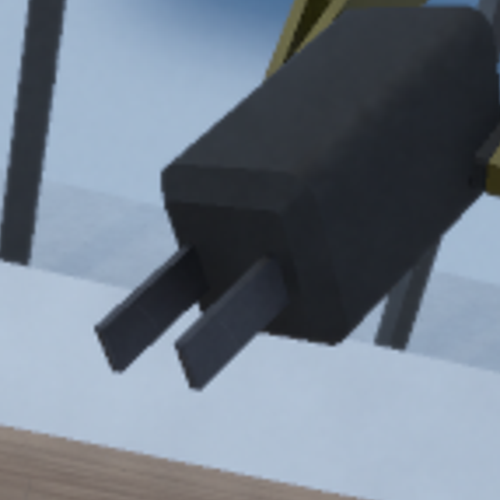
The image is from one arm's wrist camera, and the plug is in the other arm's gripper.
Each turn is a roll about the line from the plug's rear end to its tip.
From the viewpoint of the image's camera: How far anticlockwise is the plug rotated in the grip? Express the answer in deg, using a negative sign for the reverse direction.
16
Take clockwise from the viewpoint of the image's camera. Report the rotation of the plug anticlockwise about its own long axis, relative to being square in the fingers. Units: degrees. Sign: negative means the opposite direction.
16
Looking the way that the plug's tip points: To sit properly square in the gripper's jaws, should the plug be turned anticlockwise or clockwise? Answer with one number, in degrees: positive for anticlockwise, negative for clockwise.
16
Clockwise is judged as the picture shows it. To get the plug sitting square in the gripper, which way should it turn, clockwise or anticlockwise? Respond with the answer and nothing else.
Clockwise
